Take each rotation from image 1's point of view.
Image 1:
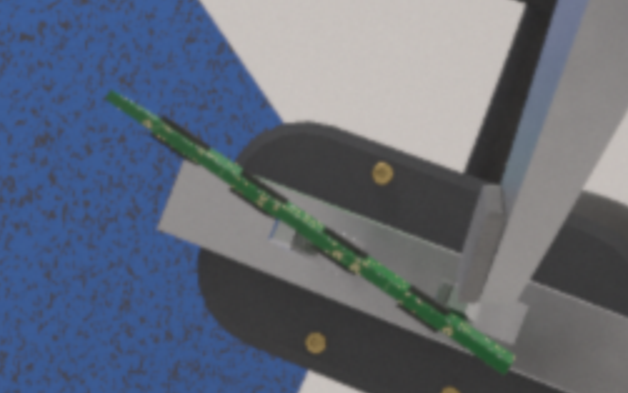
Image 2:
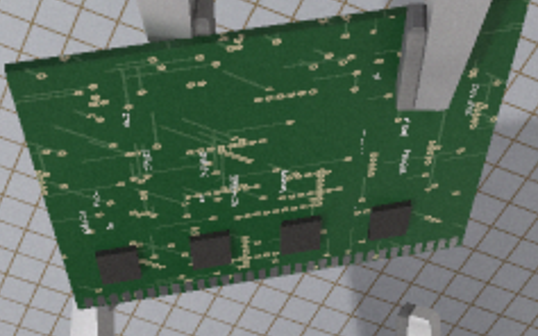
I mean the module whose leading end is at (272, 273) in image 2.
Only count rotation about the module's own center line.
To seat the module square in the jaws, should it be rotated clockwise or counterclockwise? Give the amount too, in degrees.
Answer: counterclockwise, 13.2°
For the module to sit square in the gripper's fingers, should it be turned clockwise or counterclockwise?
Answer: counterclockwise
